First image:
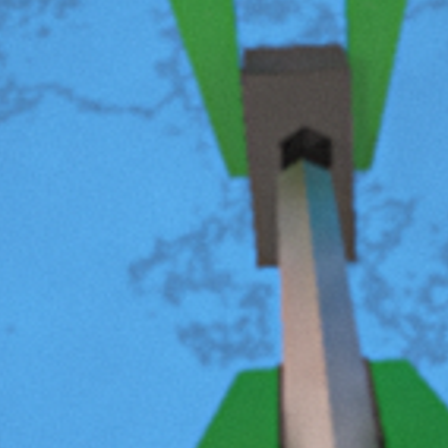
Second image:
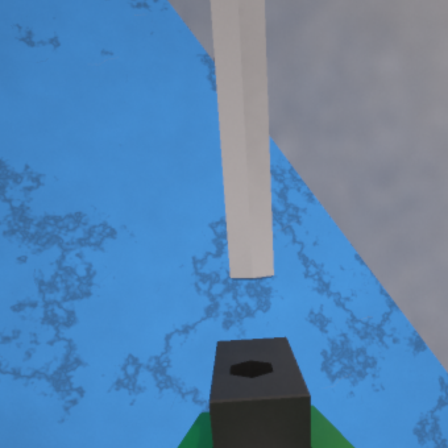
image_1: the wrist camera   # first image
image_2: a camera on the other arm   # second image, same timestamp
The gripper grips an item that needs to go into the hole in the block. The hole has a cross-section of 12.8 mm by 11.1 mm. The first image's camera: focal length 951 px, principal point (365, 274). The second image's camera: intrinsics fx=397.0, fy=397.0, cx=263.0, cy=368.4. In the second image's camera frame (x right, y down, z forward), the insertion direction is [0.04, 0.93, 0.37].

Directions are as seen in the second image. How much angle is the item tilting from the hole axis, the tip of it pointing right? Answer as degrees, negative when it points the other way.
0.0
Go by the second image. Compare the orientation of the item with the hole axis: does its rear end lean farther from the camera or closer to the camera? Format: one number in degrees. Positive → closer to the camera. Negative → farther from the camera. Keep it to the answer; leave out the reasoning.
-1.3
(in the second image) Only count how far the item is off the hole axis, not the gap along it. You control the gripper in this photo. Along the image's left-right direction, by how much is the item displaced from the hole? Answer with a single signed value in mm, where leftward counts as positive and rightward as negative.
-1.4 mm
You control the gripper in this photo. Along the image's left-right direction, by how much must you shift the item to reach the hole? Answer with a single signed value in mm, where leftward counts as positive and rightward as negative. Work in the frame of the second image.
+1.4 mm
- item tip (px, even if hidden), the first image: (304, 187)
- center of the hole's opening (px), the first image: (306, 154)
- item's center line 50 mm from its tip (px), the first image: (317, 316)
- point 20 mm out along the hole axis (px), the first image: (310, 186)
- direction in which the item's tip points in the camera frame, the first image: [-0.10, -0.45, 0.89]
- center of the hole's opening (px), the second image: (251, 368)
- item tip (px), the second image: (251, 277)
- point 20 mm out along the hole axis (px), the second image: (246, 292)
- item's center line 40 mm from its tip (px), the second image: (241, 75)
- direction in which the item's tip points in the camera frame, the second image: [0.04, 0.94, 0.35]
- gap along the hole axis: 23.7 mm
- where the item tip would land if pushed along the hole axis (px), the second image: (256, 370)
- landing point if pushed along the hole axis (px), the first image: (299, 149)
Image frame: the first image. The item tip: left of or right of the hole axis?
left
